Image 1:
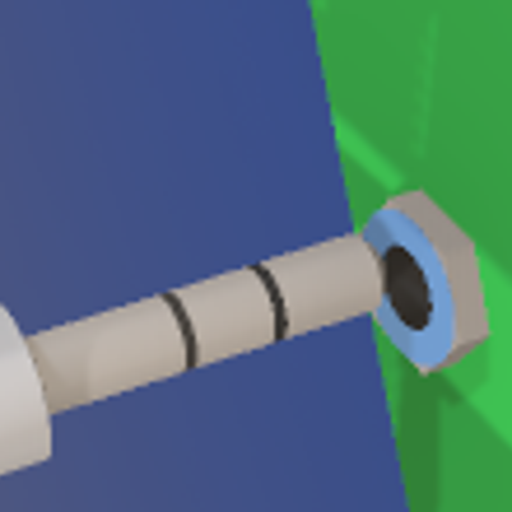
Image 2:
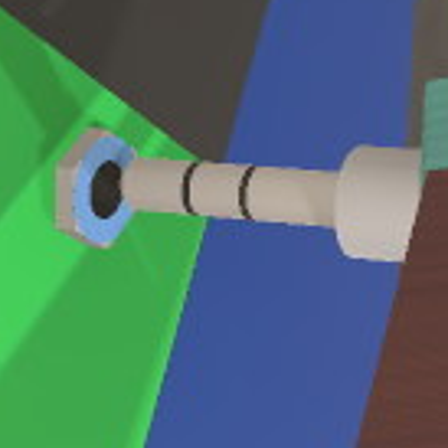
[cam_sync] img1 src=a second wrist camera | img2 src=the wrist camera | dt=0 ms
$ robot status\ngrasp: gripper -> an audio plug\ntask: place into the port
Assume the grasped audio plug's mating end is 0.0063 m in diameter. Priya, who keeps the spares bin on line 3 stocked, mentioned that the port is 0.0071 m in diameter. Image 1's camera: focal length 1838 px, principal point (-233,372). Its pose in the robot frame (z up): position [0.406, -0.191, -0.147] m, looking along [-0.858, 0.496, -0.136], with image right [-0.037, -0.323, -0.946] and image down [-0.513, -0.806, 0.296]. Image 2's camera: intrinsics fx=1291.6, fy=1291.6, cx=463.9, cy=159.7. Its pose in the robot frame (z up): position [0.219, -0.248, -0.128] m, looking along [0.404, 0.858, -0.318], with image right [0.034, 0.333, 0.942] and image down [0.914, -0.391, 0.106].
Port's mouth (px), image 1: (406,287)
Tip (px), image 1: (372,268)
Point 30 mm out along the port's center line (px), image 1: (55,401)
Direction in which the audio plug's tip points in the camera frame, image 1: [0.95, -0.30, 0.10]
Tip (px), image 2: (130,182)
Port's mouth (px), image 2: (106,189)
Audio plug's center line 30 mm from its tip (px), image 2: (357,201)
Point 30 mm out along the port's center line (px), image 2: (334,219)
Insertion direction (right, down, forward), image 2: [-0.94, -0.11, 0.32]
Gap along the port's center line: 2 mm
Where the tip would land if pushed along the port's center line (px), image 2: (118,181)
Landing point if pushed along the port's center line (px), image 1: (390,262)
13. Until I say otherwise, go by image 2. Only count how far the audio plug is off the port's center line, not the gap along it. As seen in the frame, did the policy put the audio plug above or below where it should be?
Above
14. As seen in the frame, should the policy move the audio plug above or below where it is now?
Below
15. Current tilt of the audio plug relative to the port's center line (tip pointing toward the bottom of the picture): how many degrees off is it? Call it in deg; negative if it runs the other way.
+2.3
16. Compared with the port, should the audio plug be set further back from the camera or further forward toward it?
Further forward
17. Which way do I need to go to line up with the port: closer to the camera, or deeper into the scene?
Closer to the camera.
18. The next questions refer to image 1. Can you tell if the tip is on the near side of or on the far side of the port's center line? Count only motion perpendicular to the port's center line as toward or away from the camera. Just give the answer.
Far side
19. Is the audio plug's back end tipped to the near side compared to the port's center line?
No
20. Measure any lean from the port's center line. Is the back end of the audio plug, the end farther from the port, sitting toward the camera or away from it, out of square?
Away from it
